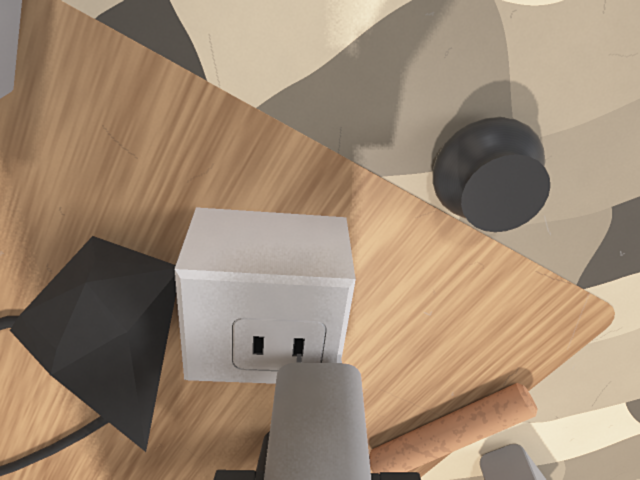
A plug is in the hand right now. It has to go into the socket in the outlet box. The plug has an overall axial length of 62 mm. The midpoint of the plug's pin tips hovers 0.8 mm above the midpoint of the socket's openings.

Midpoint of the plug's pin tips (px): (319, 361)
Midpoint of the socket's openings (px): (278, 346)
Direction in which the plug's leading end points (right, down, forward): [0.01, -0.46, 0.89]
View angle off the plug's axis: 41.3 degrees
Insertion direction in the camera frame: [-0.03, -0.56, 0.83]
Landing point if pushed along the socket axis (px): (319, 359)
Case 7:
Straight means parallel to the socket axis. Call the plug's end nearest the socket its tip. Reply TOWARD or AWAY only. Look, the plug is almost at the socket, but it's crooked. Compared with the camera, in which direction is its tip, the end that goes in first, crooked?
AWAY
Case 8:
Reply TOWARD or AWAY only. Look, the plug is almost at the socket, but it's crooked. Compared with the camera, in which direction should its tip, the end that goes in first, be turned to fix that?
TOWARD
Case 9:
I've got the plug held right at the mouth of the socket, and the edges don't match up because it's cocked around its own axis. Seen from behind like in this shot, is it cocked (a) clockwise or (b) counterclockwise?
b
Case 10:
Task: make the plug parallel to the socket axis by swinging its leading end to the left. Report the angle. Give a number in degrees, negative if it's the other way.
2.5
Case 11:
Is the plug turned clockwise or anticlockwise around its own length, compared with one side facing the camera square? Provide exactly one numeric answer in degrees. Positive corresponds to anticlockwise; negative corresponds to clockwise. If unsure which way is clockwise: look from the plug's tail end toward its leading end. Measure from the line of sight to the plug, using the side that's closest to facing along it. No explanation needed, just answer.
0.0
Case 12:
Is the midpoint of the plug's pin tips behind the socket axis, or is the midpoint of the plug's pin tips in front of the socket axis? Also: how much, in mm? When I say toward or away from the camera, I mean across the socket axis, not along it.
Behind, 6 mm
